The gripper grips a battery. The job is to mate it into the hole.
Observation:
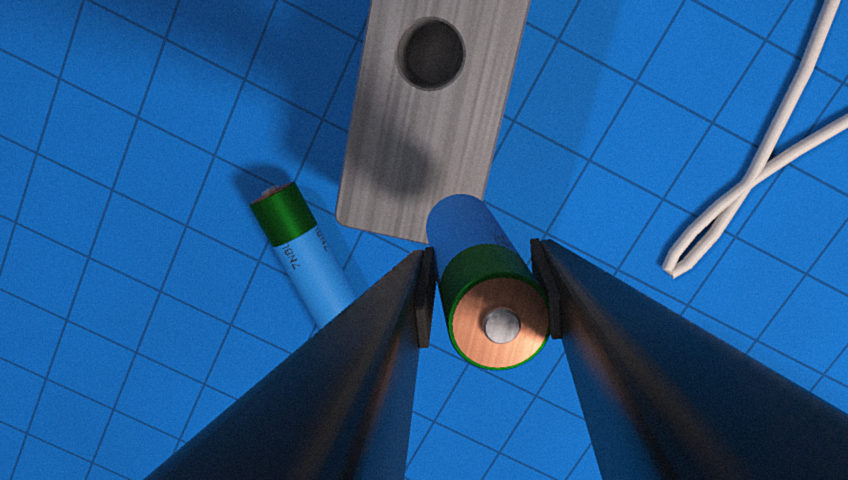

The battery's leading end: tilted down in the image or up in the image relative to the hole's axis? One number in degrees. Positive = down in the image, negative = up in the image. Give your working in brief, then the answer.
Leading end at [459, 226]
50 mm back along its center line: [500, 323]
If it were straight, that would be at [456, 329]
The difference has a component of 5.9 px up in the image
At about 6.88 px/mm, that's 5.9 / 6.88 = 0.9 mm
Its tail end leans asin(0.9 / 50) = 1° that way, so its leading end points down in the image
Final answer: 1
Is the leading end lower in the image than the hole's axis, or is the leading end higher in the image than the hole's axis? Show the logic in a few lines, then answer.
Leading end at [459, 226], hole at [429, 54]
Gap along the axis ≈ 18.5 mm
Pushed straight in, it lands at [460, 205]
Its miss has a component of 150.7 px down in the image
Scale that way ≈ 4.38 px/mm
Offset = 150.7 / 4.38 = 34.4 mm
Final answer: lower
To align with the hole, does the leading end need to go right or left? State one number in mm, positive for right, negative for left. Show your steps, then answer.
Leading end at [459, 226], hole at [429, 54]
Gap along the axis ≈ 18.5 mm
Pushed straight in, it lands at [460, 205]
Its miss has a component of 32.1 px right
Scale that way ≈ 4.36 px/mm
Offset = 32.1 / 4.36 = 7.4 mm
Final answer: -7.4
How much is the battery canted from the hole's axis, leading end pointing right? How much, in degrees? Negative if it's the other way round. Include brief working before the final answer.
Leading end at [459, 226]
50 mm back along its center line: [500, 323]
If it were straight, that would be at [456, 329]
The difference has a component of 44.1 px right
At about 7.54 px/mm, that's 44.1 / 7.54 = 5.8 mm
Its tail end leans asin(5.8 / 50) = 7° that way, so its leading end points left
Final answer: -7
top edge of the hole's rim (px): [430, 19]
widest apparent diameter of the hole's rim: 70 px
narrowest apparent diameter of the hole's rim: 66 px
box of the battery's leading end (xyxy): [425, 193, 493, 259]
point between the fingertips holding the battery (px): [482, 258]
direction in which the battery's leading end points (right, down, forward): [-0.05, -0.28, 0.96]
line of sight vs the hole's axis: 3°
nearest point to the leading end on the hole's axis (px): [424, 55]
